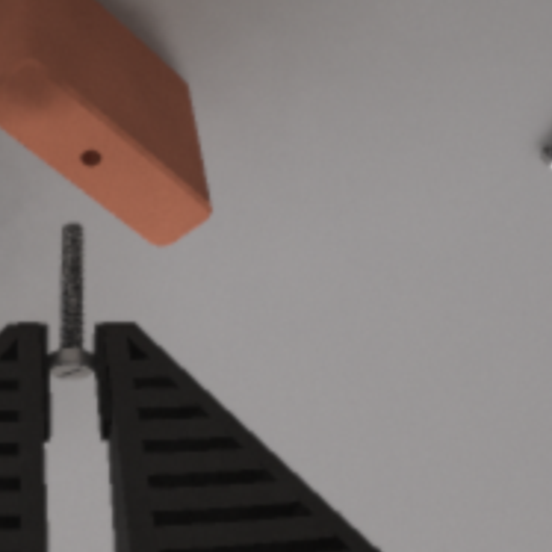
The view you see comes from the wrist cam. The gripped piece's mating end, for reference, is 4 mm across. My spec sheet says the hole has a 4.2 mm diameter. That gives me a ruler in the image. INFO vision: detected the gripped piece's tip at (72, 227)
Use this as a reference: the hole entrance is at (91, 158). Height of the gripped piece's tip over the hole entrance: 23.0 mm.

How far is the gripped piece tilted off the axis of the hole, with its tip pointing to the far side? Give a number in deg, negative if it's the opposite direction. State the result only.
-17
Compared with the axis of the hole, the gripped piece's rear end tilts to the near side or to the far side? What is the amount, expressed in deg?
far side, 17°
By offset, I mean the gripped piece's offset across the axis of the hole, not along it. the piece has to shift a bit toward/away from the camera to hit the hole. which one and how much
away, 2.9 mm
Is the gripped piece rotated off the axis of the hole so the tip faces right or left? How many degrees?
right, 1°
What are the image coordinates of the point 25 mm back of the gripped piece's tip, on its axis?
(71, 360)
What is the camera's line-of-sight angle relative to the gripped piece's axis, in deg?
59°
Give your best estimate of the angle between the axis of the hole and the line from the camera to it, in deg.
38°
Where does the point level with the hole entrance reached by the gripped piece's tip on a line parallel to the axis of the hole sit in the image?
(72, 146)
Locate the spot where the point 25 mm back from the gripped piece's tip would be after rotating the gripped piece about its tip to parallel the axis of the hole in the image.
(72, 337)
